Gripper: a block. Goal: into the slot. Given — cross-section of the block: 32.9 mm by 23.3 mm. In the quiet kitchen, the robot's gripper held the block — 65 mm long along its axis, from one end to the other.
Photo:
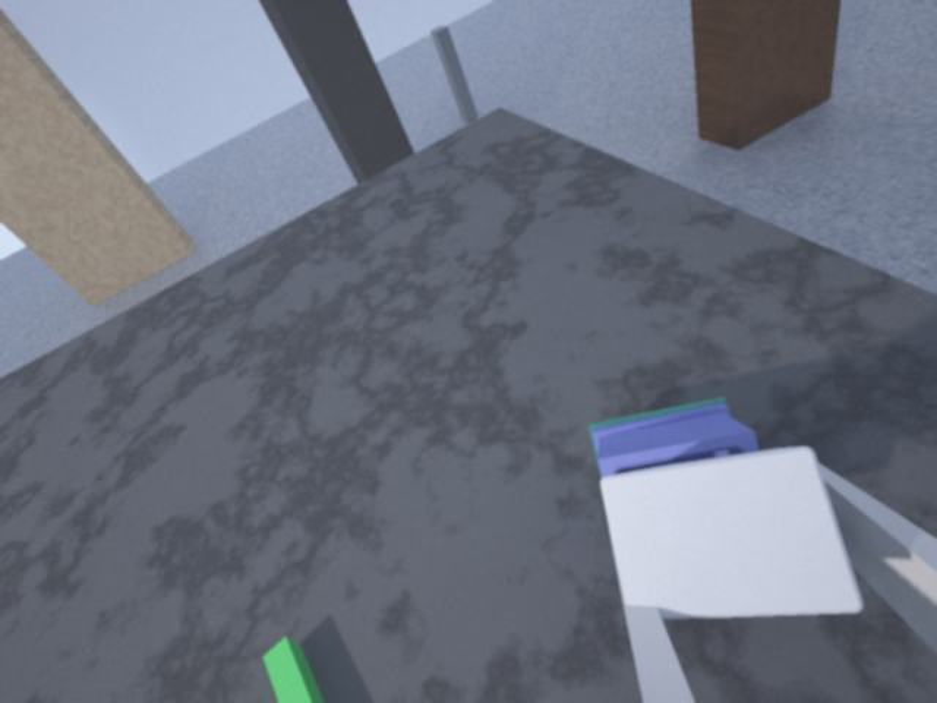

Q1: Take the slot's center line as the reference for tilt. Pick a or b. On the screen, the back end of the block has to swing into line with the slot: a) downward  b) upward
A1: a
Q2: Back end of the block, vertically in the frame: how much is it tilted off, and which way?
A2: 10°, up
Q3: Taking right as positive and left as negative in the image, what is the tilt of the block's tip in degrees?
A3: 13°
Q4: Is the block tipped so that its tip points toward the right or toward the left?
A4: Its tip points toward the right.
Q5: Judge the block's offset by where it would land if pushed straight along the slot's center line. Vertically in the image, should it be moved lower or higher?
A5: Lower
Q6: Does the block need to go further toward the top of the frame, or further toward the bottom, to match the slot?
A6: Further toward the bottom
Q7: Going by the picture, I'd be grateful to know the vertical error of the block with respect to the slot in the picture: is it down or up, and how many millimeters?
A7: Up, 3.0 mm
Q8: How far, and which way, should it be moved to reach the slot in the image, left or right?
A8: 9.1 mm left
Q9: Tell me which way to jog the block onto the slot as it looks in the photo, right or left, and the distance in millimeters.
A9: Left, 9.1 millimeters
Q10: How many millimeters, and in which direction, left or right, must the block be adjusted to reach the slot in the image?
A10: 9.1 mm, left
